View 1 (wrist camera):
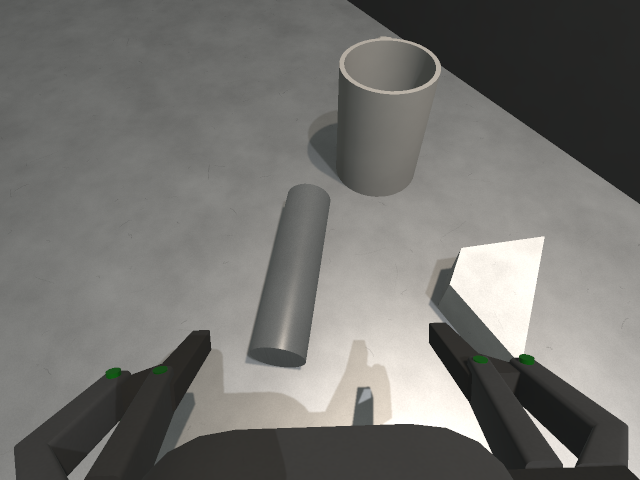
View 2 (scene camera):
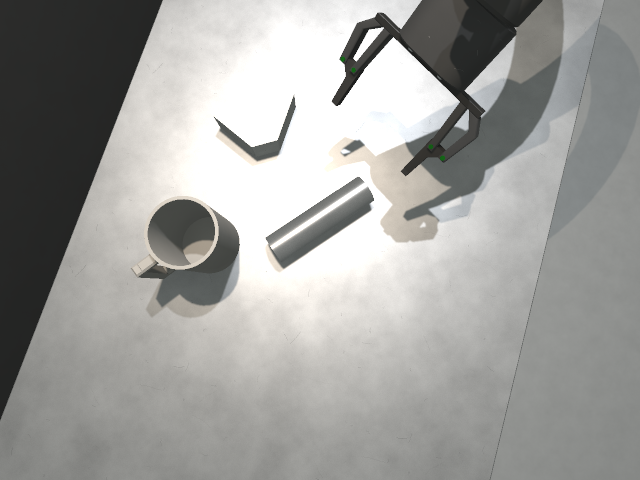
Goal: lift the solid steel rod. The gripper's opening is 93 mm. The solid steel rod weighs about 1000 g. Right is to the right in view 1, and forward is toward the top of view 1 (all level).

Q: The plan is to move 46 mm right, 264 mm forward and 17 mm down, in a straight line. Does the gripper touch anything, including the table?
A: Yes.

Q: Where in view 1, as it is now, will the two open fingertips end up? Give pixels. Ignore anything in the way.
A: (319, 48) and (428, 45)

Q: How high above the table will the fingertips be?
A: 83 mm

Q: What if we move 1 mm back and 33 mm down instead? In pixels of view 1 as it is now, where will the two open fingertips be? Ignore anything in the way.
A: (226, 367) and (414, 361)

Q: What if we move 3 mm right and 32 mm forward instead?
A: (228, 274) and (424, 268)

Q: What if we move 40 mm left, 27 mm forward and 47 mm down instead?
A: (167, 325) and (332, 320)

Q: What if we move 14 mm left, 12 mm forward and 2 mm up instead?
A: (181, 313) and (393, 306)

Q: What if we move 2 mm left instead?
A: (207, 340) and (425, 333)

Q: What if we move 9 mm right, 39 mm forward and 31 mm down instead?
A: (252, 292) and (421, 287)

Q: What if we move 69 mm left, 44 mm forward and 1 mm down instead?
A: (86, 254) and (274, 249)

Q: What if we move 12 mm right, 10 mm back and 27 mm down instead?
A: (247, 382) and (445, 375)
